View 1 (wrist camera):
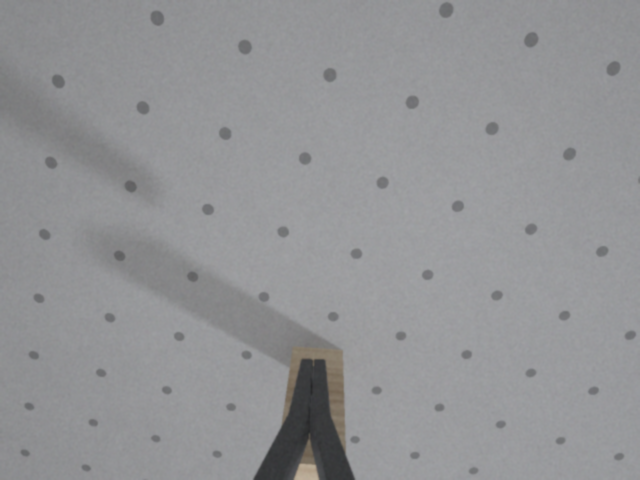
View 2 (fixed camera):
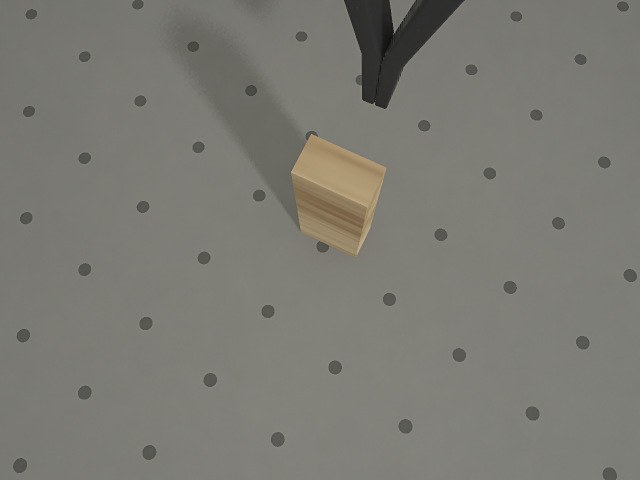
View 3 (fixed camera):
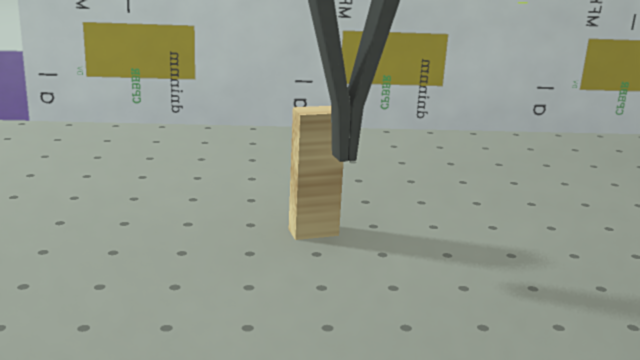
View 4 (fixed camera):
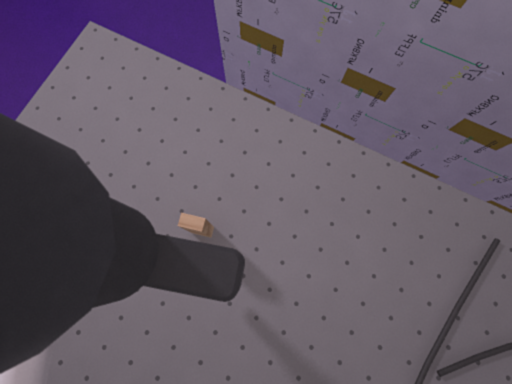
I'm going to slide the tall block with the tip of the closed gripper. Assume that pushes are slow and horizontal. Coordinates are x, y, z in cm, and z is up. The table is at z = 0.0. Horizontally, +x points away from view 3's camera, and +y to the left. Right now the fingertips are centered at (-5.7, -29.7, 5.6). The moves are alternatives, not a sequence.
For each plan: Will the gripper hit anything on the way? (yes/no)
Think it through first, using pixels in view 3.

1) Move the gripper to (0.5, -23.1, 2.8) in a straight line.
Path of the gripper's tip: (344, 157) to (219, 161)
Height above the table: 5.6 cm to 2.8 cm
After 2.8 cm, a finger hits the tall block at (312, 114).
Answer: yes

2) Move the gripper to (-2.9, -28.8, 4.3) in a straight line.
Path of the gripper's tip: (344, 157) to (323, 161)
Height above the table: 5.6 cm to 4.3 cm
After 2.5 cm, a finger hits the tall block at (337, 113).
Answer: yes

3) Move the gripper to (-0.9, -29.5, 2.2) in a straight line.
Path of the gripper's tip: (344, 157) to (333, 186)
Height above the table: 5.6 cm to 2.2 cm
After 2.9 cm, a finger hits the tall block at (346, 112).
Answer: yes
